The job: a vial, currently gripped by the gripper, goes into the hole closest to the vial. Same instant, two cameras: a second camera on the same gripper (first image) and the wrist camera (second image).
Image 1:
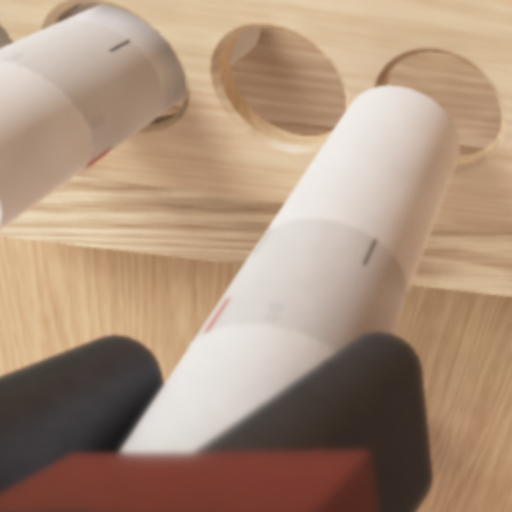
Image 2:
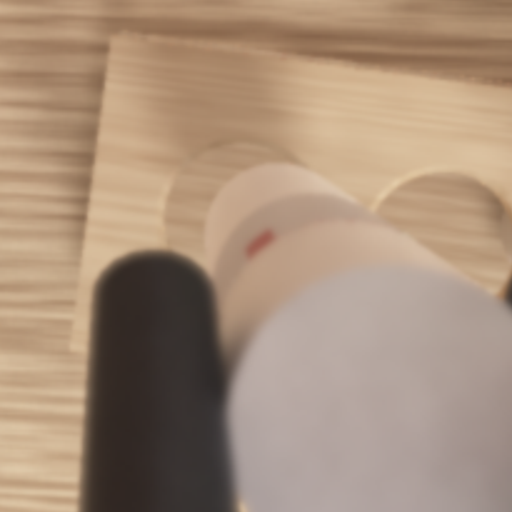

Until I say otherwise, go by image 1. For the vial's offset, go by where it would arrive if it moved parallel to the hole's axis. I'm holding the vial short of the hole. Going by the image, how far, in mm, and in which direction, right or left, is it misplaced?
4.5 mm, left

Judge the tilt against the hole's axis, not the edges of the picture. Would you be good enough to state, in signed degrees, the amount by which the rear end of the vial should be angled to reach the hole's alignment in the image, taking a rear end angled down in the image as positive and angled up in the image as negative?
-3.9°

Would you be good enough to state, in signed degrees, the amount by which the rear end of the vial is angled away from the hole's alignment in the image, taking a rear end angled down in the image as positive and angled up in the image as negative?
+3.9°

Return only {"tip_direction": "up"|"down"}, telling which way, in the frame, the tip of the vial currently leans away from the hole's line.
{"tip_direction": "up"}

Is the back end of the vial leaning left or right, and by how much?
Right, 1.7°

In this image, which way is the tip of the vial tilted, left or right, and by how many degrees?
Left, 1.7 degrees

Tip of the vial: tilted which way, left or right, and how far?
1.7° to the left
